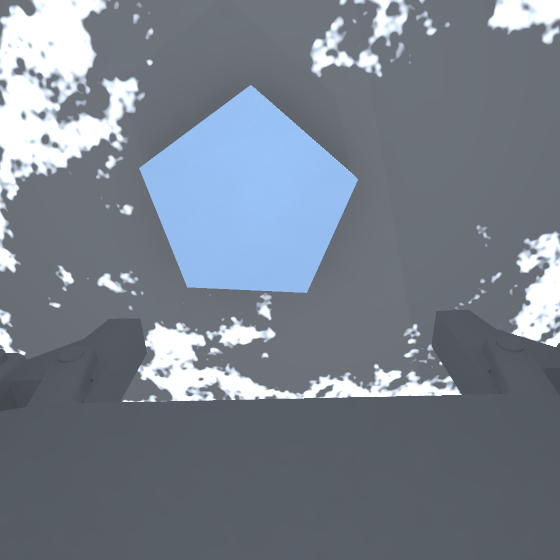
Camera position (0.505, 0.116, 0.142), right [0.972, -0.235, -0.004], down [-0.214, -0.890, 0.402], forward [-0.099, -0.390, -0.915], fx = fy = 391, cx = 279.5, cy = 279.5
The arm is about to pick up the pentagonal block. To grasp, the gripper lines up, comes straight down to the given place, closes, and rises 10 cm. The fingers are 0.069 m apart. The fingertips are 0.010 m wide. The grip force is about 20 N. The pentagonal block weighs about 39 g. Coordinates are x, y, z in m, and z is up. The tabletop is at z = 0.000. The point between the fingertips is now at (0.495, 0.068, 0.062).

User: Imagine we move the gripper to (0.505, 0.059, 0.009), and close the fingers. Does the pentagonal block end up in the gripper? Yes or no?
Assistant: No

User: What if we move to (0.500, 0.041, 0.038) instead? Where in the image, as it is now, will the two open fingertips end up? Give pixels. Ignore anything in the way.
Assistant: (214, 362) and (430, 357)

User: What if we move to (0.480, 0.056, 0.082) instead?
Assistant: (68, 447) and (402, 441)

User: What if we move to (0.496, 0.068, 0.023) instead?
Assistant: (186, 272) and (395, 266)

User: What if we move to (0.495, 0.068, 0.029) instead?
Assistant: (178, 280) and (398, 274)

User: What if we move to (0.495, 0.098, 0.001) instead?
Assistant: (167, 171) and (364, 165)

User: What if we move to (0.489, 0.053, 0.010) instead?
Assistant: (188, 299) and (371, 294)
